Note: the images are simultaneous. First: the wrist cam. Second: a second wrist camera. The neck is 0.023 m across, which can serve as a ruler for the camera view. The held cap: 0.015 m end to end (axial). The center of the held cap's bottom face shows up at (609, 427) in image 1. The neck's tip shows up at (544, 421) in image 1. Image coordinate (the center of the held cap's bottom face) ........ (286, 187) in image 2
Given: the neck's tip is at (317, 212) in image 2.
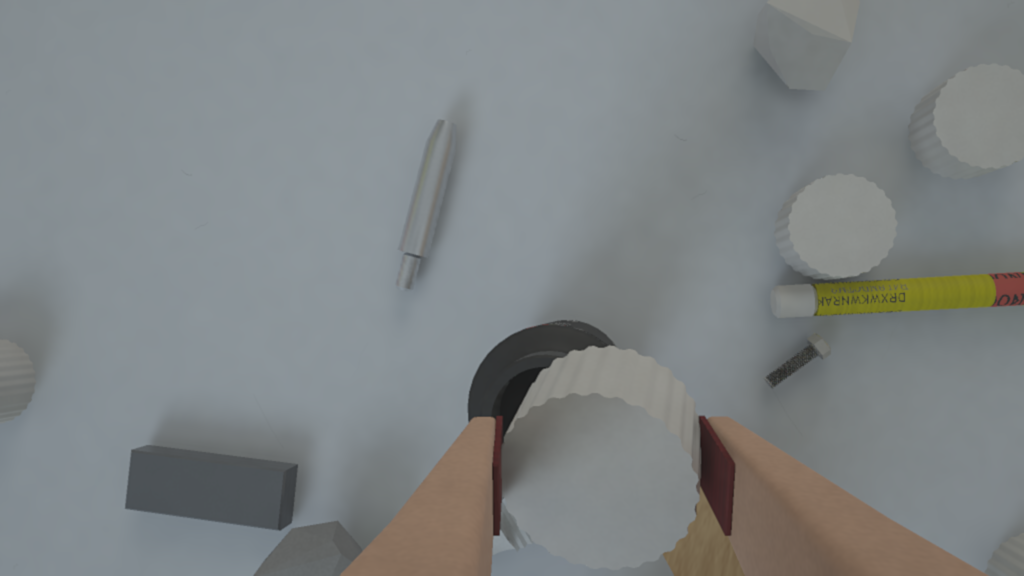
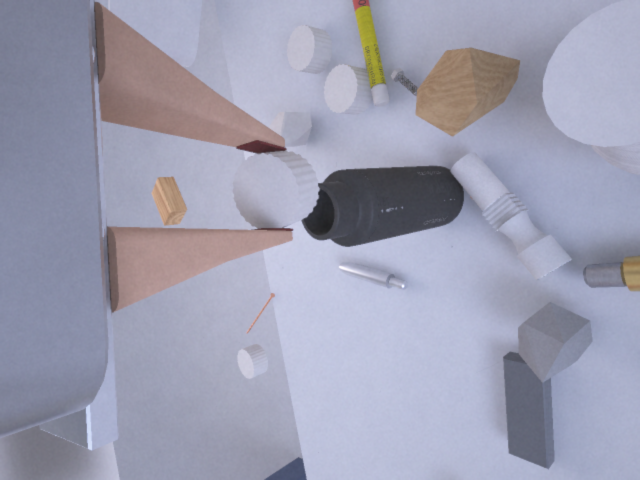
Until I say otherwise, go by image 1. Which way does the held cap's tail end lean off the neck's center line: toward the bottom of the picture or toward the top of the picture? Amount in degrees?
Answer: down, 20°
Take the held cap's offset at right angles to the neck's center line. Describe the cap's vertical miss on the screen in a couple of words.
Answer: Too far up
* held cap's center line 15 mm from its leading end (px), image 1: (595, 482)
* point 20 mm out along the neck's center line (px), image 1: (534, 442)
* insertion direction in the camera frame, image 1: [0.12, 0.03, 0.99]
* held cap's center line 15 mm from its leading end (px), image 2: (265, 193)
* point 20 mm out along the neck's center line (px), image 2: (277, 217)
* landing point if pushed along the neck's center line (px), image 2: (311, 185)
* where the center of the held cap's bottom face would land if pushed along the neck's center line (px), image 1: (609, 415)
